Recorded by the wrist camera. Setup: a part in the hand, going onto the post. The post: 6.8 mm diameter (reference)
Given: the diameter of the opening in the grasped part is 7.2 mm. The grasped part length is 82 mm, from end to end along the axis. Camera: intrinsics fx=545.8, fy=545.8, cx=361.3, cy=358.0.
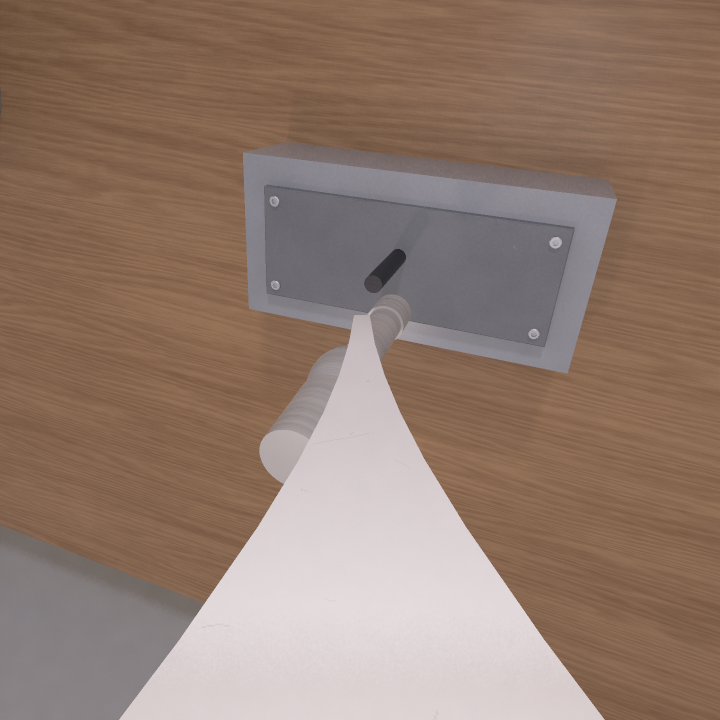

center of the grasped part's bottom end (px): (393, 311)
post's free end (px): (373, 284)
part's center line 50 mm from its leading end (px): (343, 383)
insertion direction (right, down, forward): [0.31, -0.44, 0.84]
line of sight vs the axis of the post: 26°
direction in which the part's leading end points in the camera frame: [0.30, -0.44, 0.85]
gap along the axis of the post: 17 mm
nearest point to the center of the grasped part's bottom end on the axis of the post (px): (358, 300)
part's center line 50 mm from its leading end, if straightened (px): (340, 383)
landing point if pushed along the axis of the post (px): (405, 294)
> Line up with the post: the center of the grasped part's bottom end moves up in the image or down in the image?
up
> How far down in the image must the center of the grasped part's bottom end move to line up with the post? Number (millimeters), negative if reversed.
-2
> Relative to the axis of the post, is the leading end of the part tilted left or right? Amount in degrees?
left, 1°
